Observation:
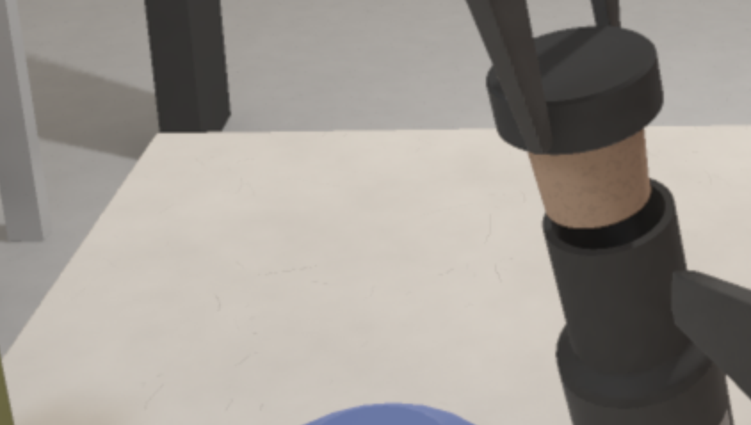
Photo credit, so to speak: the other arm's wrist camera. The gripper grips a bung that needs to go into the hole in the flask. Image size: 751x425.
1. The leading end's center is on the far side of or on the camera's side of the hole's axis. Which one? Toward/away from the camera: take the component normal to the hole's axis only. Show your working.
Leading end at [597, 196], hole at [608, 212]
Gap along the axis ≈ 9.7 mm
Pushed straight in, it lands at [603, 224]
Its miss has a component of 10.0 px towards the camera
Scale that way ≈ 1.99 px/mm
Offset = 10.0 / 1.99 = 5.0 mm
=> Camera's side

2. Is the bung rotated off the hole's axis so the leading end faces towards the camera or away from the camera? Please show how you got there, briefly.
Leading end at [597, 196]
30 mm back along its center line: [578, 104]
If it were straight, that would be at [577, 107]
The difference has a component of 2.0 px away from the camera
At about 1.79 px/mm, that's 2.0 / 1.79 = 1.1 mm
Its tail end leans asin(1.1 / 30) = 2° that way, so its leading end points towards the camera
=> Towards
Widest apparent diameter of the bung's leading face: 107 px
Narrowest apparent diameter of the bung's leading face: 57 px
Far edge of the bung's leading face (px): [591, 170]
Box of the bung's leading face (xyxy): [544, 168, 650, 227]
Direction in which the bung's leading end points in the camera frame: [0.16, 0.90, 0.41]
